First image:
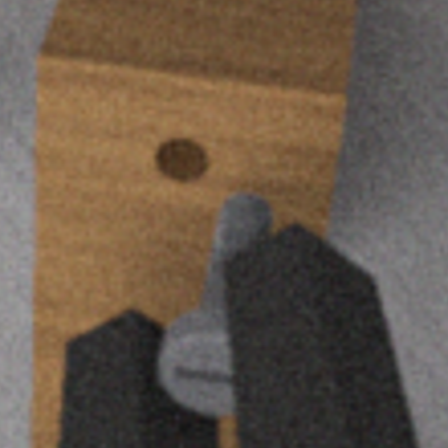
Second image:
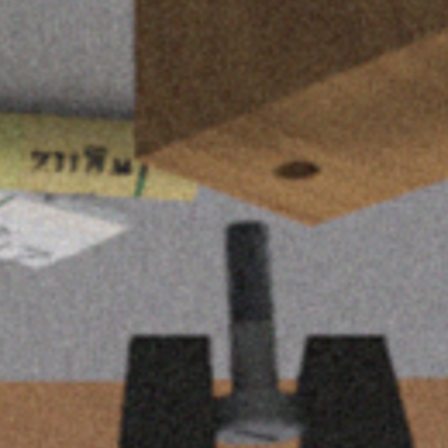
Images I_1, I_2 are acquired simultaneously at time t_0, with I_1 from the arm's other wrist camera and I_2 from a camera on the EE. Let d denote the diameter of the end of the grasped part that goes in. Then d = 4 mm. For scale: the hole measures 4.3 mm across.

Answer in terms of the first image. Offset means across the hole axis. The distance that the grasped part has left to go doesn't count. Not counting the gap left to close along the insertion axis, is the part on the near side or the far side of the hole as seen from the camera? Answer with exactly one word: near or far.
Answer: near

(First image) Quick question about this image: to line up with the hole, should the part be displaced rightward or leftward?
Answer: It should be displaced leftward.

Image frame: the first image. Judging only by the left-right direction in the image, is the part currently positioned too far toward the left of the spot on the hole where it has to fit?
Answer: No

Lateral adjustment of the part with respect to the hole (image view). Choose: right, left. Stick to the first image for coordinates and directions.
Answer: Left
